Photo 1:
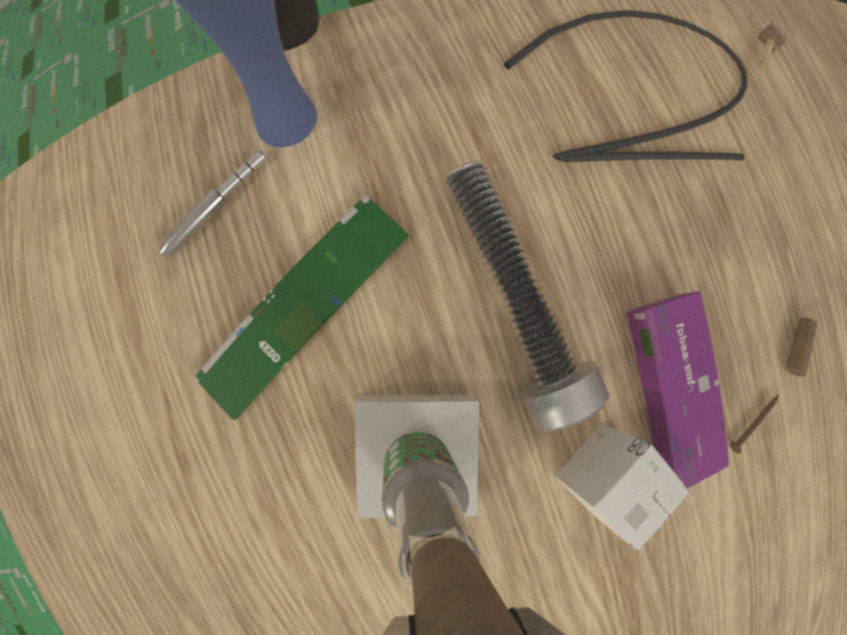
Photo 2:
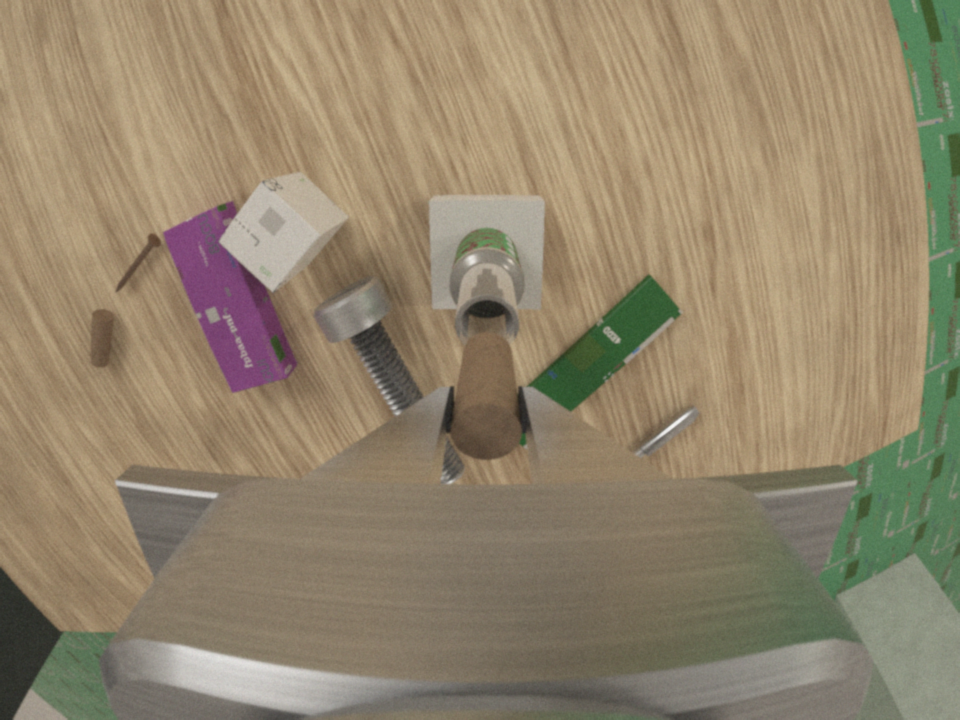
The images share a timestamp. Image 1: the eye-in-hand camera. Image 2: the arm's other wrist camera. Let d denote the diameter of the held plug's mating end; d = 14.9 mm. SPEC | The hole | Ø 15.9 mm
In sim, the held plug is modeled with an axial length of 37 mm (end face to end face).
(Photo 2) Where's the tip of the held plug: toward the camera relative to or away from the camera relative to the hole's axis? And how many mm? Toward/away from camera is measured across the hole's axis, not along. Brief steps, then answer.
Photo 2: tip at (487, 353), hole at (487, 325)
Photo 1: tip at (444, 566), hole at (439, 563)
Let g be the gap along the axis, d the offset away from photo 2's camera, and s the offset to the right in photo 2
s ≈ 0.1 mm
In photo 2 it looks 8.1 mm out along the axis: 0.36 g + 0.93 d = 8.1
In photo 1 it looks 1.0 mm out along the axis: 0.49 g - 0.86 d - 0.16 s = 1.0
Solving: g = 10.3 mm, d = 4.7 mm
So: away, 4.7 mm
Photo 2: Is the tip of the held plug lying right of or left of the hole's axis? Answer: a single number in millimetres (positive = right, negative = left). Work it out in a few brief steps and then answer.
Tip at (487, 353), hole at (487, 325)
Gap along the axis ≈ 10.3 mm
Pushed straight in, it lands at (487, 339)
Its miss has a component of 0.3 px right
Scale that way ≈ 3.35 px/mm
Offset = 0.3 / 3.35 = 0.1 mm
So: +0.1
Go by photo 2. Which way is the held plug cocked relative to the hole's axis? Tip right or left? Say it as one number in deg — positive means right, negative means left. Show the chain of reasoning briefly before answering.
Tip at (487, 353)
30 mm back along its center line: (486, 415)
If it were straight, that would be at (487, 407)
The difference has a component of 1.7 px left
At about 4.35 px/mm, that's 1.7 / 4.35 = 0.4 mm
Its back end leans asin(0.4 / 30) = 1° that way, so its tip points right
So: +1
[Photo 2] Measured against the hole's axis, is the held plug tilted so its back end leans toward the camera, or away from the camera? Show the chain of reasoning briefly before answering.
If it were straight, the held plug would be seen about 24° from end-on
It's seen about 28° from end-on
Its back end leans 28 - 24 = 4° away from the camera, so its tip points toward the camera
So: away
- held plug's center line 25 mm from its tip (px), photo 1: (463, 628)
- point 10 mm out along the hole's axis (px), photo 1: (444, 584)
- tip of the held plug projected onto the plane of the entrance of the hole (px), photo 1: (439, 545)
